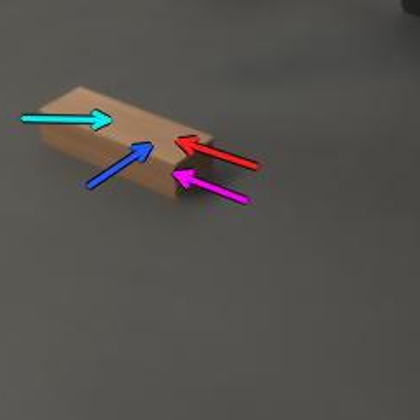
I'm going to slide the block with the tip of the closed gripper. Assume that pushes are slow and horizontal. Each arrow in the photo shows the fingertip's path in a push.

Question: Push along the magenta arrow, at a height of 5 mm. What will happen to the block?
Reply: It slides along with almost no turn.
